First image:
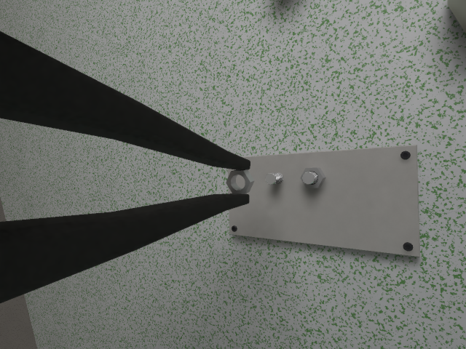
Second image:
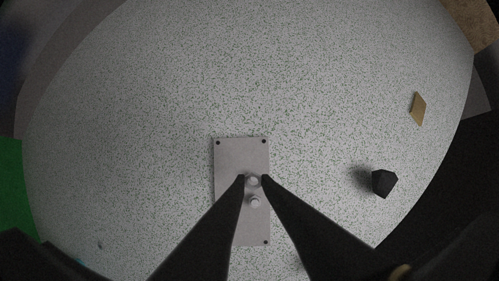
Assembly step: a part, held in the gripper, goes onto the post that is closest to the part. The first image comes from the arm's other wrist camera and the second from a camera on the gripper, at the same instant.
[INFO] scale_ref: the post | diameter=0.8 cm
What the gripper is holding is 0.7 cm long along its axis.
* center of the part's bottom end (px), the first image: (242, 180)
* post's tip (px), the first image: (270, 178)
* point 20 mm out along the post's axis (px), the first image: (255, 179)
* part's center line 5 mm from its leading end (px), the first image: (239, 182)
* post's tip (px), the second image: (254, 178)
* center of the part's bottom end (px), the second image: (253, 180)
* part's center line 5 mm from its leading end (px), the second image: (252, 181)
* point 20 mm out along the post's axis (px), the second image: (253, 180)
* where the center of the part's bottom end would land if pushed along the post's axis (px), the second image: (254, 177)
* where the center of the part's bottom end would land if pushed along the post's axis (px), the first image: (268, 178)
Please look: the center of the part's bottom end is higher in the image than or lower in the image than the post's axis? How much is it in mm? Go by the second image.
higher, 1.3 mm
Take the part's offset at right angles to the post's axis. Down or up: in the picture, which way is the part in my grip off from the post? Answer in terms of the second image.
up
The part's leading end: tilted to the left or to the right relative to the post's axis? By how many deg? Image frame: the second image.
right, 6 degrees
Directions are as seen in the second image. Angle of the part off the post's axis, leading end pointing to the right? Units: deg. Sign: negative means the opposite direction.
6
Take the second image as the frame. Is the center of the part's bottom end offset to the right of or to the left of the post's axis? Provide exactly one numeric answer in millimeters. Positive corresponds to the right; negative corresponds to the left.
-0.1
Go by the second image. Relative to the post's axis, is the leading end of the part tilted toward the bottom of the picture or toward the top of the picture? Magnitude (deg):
up, 9 degrees
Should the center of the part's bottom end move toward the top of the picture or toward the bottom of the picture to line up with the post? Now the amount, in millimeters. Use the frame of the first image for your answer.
0.0 mm
